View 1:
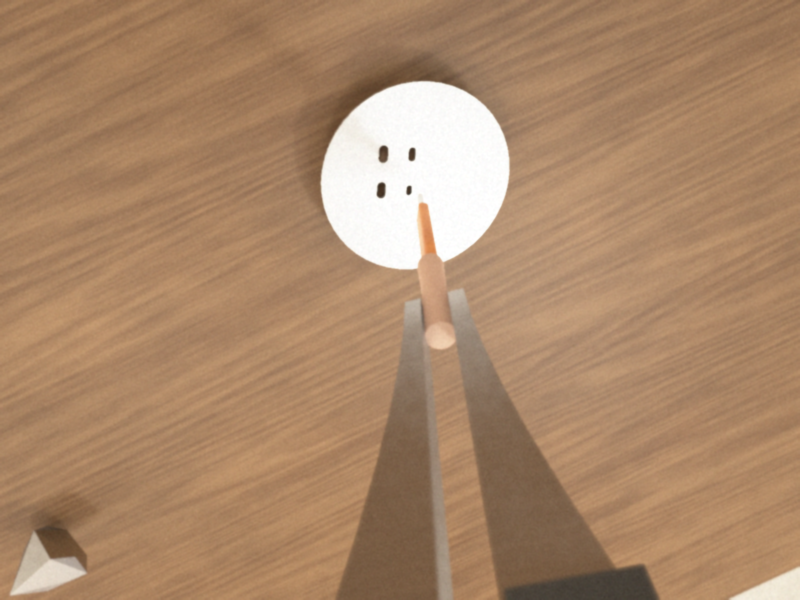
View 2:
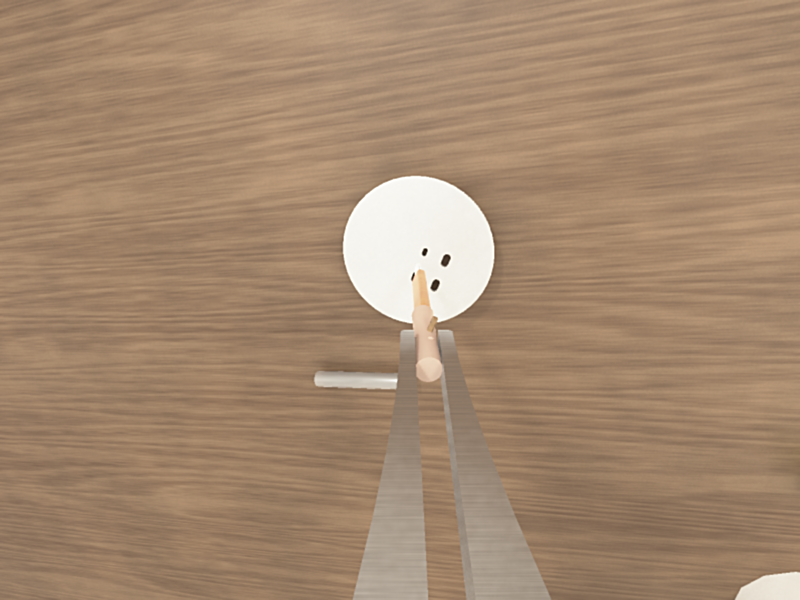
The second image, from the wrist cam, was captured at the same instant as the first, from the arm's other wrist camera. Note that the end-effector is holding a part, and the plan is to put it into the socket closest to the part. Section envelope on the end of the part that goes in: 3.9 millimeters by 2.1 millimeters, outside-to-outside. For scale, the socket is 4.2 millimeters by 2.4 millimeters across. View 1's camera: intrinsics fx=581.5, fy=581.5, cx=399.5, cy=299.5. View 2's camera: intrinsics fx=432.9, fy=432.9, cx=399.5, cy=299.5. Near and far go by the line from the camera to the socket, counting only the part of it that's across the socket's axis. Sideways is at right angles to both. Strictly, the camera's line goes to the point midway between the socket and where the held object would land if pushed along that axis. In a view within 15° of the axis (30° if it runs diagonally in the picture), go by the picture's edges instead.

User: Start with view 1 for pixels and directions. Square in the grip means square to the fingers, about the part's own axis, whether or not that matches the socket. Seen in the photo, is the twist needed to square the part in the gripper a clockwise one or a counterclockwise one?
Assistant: It's a counterclockwise twist.
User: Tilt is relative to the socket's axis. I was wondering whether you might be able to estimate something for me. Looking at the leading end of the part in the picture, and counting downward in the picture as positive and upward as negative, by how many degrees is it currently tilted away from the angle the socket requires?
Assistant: -1.7°
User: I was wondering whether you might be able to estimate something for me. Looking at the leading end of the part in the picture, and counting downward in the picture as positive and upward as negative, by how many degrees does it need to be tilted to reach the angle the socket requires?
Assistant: +1.7°
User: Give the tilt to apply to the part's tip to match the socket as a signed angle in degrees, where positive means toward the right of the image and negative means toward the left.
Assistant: -11.1°
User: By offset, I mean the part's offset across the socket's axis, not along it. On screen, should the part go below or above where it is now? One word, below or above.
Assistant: below
